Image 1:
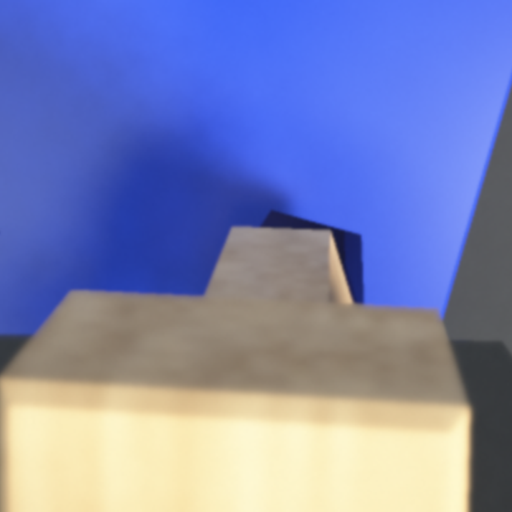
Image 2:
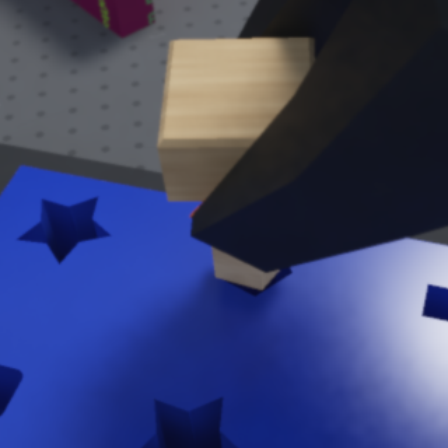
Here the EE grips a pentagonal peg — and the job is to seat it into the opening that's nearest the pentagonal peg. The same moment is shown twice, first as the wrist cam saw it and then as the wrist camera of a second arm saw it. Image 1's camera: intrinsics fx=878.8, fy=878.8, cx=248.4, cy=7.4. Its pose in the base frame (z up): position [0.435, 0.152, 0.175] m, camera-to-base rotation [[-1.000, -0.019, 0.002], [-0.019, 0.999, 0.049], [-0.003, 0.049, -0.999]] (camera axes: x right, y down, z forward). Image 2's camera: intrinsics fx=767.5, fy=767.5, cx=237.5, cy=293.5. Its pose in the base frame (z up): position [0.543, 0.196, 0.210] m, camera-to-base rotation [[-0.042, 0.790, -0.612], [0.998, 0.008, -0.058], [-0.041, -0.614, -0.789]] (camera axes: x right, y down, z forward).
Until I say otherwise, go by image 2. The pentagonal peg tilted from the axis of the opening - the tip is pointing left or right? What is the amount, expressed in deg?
1° right
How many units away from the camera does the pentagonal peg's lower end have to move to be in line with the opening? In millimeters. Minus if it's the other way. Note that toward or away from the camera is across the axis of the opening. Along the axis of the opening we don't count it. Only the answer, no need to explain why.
+2.4
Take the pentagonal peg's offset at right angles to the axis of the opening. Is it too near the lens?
Yes
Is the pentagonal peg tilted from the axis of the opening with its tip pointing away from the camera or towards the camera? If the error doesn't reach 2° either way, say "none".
Away
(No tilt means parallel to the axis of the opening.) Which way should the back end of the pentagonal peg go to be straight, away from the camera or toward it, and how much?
Away from the camera, 5 degrees.
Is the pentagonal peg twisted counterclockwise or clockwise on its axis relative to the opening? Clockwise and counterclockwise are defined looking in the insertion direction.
Counterclockwise
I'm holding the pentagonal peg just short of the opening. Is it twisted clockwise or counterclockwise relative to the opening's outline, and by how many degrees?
Counterclockwise, 15 degrees.
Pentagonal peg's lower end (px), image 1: [279, 295]
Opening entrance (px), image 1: [299, 283]
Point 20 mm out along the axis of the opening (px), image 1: [310, 359]
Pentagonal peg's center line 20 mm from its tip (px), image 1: [265, 378]
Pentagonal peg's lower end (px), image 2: [249, 257]
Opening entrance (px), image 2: [253, 264]
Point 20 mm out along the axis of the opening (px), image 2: [251, 204]
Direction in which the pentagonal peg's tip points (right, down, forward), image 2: [0.05, 0.54, 0.84]
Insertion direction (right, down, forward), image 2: [0.04, 0.61, 0.79]
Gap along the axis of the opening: 5.6 mm
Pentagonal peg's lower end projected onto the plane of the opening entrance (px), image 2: [250, 272]
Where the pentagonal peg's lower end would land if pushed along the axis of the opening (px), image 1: [278, 277]
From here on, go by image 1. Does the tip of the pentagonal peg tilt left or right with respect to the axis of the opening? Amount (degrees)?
5° right
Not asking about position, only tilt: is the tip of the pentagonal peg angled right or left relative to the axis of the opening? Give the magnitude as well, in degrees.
5° right
